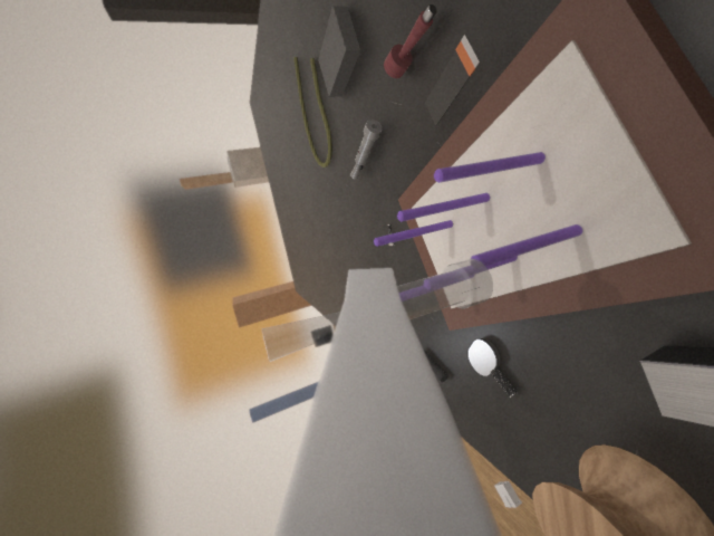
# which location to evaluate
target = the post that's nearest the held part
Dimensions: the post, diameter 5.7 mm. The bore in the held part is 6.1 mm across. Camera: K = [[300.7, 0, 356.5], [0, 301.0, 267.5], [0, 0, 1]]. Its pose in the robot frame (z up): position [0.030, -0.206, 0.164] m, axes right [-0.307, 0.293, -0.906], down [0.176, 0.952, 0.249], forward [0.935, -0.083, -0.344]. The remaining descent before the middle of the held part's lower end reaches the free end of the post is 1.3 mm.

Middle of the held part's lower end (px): (476, 280)
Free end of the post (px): (473, 262)
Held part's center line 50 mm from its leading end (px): (361, 315)
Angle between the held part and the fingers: 64 degrees
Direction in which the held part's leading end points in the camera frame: [0.91, -0.22, 0.35]
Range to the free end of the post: 12.8 cm
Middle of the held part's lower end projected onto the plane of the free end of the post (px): (478, 279)
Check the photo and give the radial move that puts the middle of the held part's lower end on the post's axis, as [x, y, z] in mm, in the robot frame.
[-0.5, -7.0, 0.0]
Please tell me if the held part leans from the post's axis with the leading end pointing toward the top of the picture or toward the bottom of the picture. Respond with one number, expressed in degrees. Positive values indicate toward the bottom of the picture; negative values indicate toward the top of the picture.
1
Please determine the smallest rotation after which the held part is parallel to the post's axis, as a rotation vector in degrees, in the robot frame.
[-1, 1, 0]
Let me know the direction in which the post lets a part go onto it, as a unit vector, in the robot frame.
[0.00, 0.00, -1.00]
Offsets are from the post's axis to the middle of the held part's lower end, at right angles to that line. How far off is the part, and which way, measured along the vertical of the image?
7 mm toward the bottom
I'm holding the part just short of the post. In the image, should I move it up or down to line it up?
up
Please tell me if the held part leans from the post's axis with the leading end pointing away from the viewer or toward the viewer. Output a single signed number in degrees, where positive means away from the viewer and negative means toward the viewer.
1
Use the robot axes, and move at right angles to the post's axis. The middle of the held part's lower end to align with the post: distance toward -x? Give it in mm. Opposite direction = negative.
0
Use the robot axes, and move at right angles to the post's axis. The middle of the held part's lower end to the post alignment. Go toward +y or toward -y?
-y
